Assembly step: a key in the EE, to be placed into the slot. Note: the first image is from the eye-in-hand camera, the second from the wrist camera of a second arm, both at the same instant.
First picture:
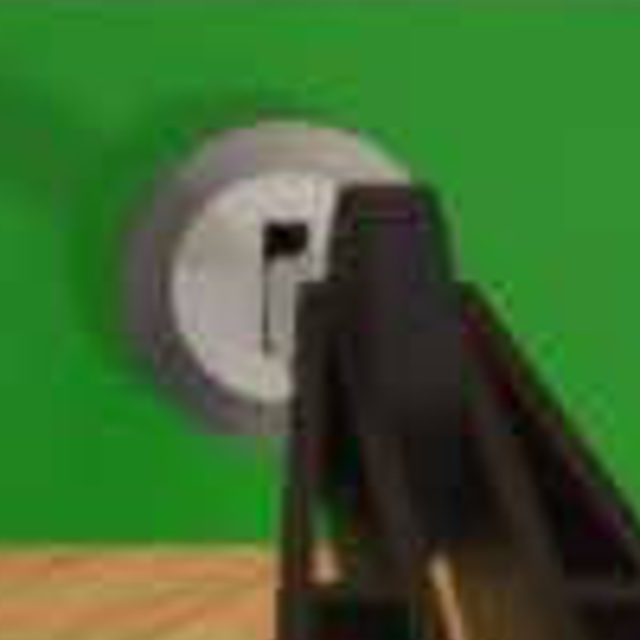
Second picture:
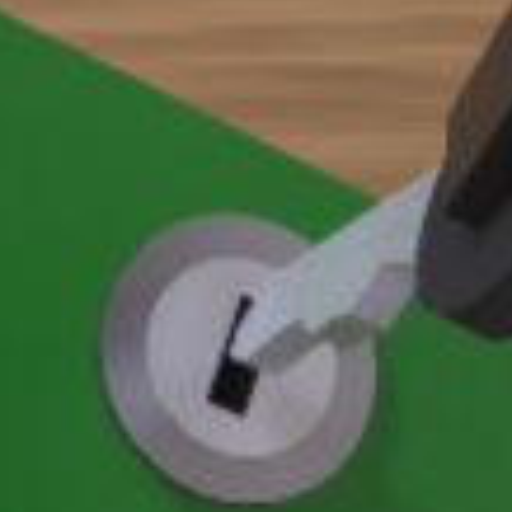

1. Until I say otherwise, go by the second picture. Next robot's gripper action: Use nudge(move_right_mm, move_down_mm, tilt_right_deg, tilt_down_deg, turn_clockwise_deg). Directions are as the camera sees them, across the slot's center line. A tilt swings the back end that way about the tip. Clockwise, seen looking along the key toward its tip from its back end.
nudge(0.0, 0.1, 0, 0, 0)
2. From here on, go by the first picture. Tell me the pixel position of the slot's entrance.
(285, 287)
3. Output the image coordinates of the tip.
(288, 291)
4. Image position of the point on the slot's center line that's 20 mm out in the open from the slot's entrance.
(332, 326)
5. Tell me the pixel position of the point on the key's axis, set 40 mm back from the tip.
(396, 381)
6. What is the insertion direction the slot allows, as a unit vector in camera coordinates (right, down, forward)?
[0.00, -0.05, 1.00]
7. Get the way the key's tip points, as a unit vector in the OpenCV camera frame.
[0.00, -0.05, 1.00]
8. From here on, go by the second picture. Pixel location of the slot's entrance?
(243, 355)
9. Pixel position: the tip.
(252, 348)
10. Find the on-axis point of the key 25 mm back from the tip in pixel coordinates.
(429, 238)
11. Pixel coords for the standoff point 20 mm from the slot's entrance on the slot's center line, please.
(379, 269)
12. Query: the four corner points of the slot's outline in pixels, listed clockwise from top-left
(241, 293), (279, 311), (244, 418), (205, 401)
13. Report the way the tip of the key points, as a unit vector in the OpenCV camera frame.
[-0.55, 0.37, 0.75]
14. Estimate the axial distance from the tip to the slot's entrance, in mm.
1 mm
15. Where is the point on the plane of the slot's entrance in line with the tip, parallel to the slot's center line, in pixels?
(243, 354)
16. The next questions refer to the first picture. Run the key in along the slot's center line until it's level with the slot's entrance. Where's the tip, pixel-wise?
(286, 289)
